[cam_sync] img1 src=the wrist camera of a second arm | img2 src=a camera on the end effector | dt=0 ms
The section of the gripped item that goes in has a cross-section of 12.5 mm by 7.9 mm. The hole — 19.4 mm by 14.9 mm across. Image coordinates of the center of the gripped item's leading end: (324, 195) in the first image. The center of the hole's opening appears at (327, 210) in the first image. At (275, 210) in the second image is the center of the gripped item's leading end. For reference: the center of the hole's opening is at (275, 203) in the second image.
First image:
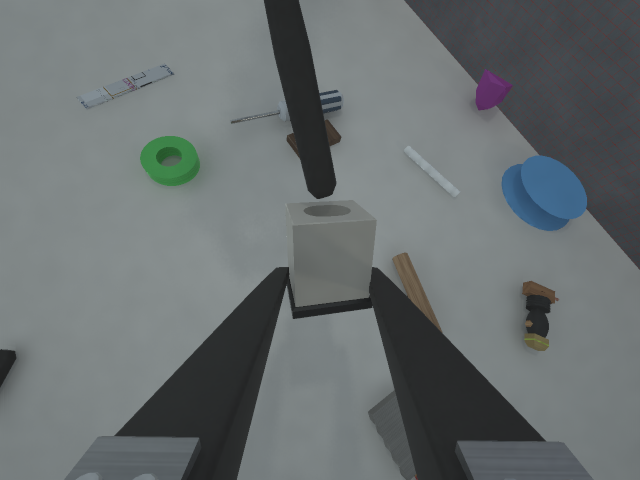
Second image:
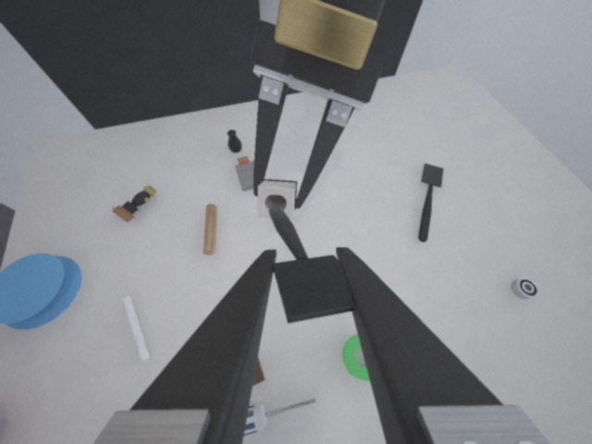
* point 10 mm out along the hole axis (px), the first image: (327, 186)
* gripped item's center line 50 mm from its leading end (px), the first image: (293, 54)
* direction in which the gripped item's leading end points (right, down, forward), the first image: [0.21, 0.86, 0.47]
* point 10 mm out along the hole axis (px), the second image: (274, 205)
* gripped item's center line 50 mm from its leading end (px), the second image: (285, 227)
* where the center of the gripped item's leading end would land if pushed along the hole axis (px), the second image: (275, 208)
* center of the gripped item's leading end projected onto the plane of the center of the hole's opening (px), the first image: (324, 206)

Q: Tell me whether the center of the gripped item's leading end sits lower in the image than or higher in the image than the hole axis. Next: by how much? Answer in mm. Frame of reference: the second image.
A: lower, 5.3 mm

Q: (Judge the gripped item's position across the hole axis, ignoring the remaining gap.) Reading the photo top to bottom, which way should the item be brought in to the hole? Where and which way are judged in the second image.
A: Toward the top

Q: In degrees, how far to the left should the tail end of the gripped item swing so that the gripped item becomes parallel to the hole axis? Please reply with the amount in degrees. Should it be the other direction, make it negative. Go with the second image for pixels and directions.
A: 13

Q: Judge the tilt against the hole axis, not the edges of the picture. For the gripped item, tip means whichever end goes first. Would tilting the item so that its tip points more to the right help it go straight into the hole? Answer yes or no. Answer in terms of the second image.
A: yes

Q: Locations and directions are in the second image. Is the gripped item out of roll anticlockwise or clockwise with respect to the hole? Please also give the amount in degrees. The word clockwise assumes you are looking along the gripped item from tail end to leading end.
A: anticlockwise, 6 degrees
